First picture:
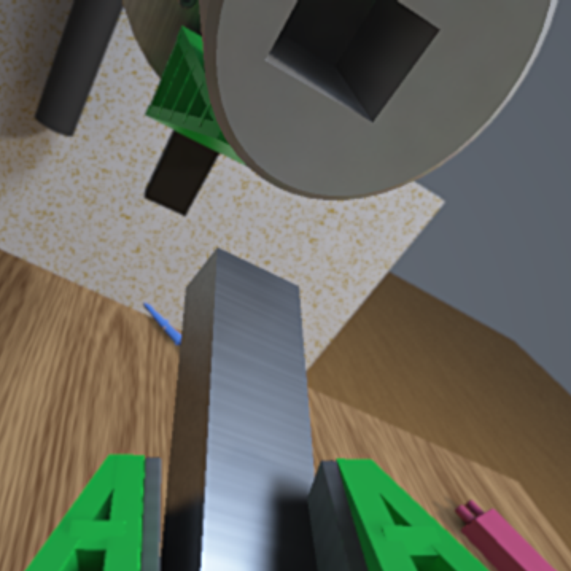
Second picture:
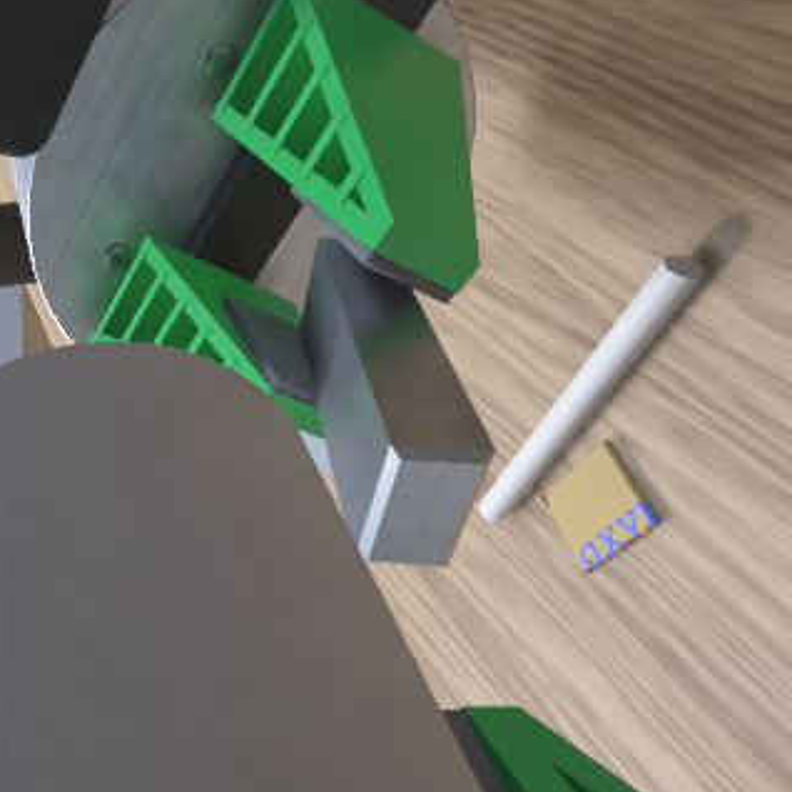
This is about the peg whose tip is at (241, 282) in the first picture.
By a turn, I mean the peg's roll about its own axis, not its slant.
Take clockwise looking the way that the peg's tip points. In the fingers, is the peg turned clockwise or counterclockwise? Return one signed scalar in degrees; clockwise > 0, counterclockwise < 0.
+25.8
